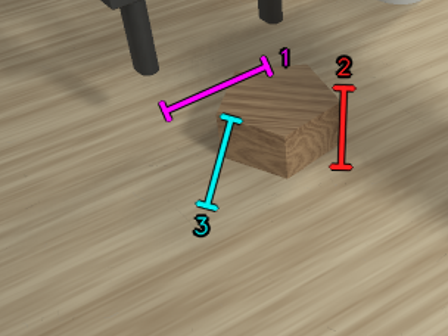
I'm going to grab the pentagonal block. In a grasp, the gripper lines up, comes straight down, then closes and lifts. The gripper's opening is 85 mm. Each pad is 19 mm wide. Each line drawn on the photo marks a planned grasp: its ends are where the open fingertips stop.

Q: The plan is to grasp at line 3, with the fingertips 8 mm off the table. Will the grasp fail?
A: Yes
